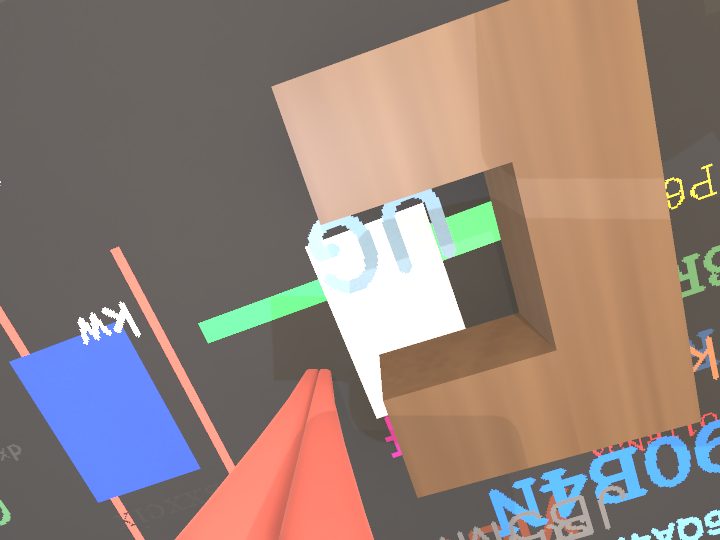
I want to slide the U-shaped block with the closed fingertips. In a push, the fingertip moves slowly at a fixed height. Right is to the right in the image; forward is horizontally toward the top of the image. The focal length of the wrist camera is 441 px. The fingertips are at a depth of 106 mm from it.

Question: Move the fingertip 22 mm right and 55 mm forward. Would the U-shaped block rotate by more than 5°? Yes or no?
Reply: Yes
